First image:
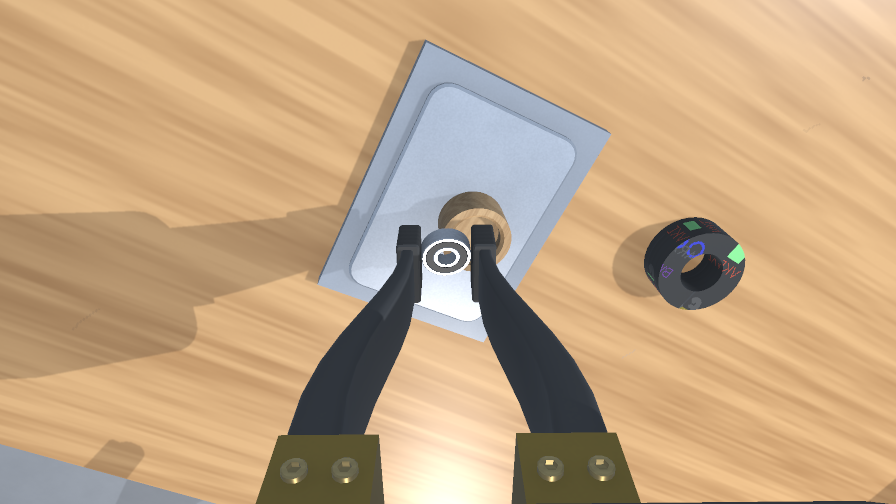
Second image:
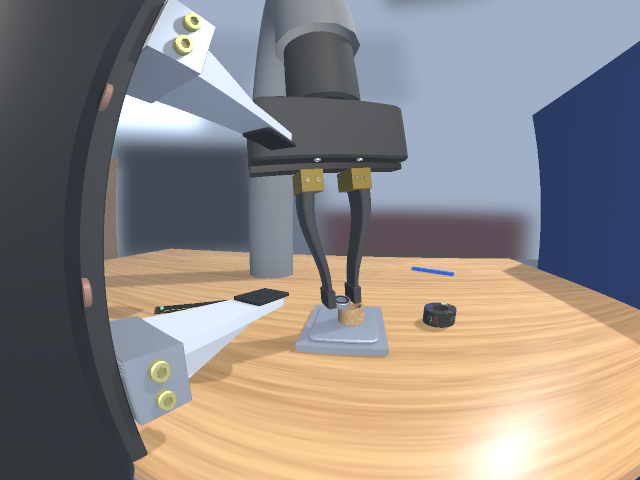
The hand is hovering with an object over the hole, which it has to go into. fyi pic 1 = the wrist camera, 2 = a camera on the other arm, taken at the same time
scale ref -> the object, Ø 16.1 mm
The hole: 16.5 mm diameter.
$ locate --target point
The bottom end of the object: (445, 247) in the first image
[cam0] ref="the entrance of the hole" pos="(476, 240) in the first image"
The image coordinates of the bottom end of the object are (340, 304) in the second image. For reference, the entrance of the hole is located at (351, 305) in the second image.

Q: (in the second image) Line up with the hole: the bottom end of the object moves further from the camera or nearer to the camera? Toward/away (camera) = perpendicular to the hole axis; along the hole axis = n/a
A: further
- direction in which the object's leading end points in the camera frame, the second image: [-0.06, 0.95, 0.30]

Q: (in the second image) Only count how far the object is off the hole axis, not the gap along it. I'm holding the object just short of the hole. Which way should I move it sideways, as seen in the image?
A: Right.
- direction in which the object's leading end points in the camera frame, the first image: [-0.09, -0.65, 0.76]
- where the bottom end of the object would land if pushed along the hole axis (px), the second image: (340, 307)
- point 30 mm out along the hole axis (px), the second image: (352, 272)
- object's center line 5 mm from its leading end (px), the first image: (446, 257)
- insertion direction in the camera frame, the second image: [0.00, 1.00, 0.09]
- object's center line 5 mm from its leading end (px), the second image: (341, 299)

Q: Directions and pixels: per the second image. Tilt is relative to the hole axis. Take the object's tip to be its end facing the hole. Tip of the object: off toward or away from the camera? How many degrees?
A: Away, 12°

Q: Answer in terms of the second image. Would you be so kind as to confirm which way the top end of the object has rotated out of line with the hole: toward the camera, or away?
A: Toward
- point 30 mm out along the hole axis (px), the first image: (491, 288)
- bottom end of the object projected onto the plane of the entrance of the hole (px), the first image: (444, 243)
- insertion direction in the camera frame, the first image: [-0.10, -0.46, 0.88]
